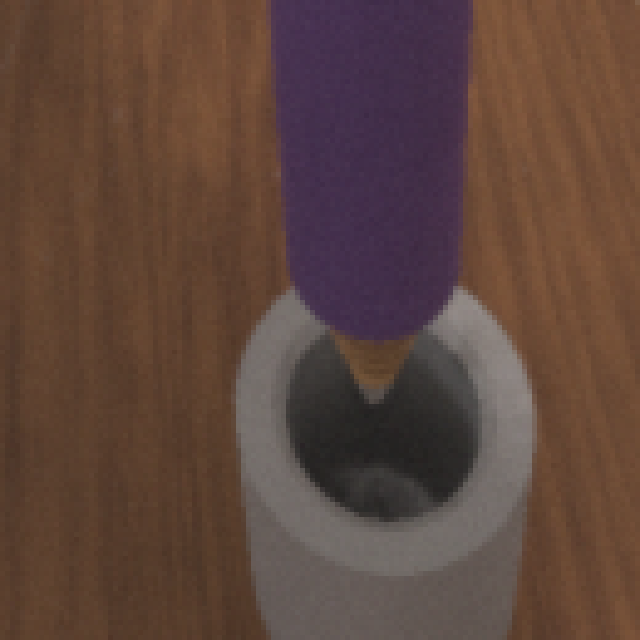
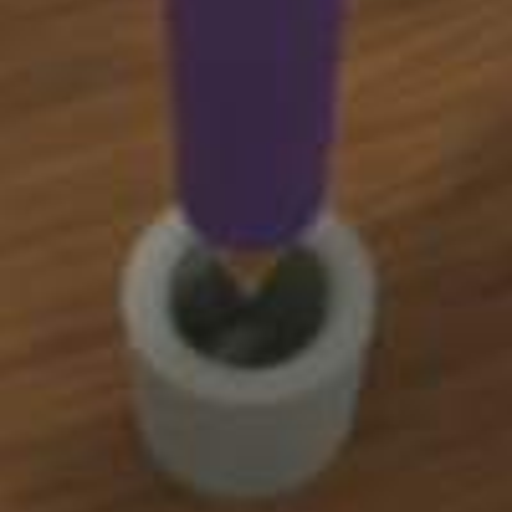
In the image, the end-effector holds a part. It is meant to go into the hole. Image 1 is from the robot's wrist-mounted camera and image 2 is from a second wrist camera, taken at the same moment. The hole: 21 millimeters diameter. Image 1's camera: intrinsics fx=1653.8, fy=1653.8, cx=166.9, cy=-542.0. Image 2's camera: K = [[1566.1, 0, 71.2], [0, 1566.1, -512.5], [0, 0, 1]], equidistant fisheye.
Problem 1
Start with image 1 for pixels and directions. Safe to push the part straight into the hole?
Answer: Yes. It's lined up and straight, so push it straight in.
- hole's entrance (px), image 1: (383, 406)
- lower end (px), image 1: (374, 396)
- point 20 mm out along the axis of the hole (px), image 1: (383, 315)
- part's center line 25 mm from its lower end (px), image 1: (372, 277)
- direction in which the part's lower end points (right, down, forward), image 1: [0.08, 0.80, 0.59]
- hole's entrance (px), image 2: (249, 290)
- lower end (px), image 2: (248, 292)
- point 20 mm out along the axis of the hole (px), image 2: (251, 222)
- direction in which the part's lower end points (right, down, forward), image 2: [0.08, 0.80, 0.59]
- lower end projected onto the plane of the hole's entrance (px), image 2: (248, 297)
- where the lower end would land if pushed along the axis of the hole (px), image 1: (374, 403)
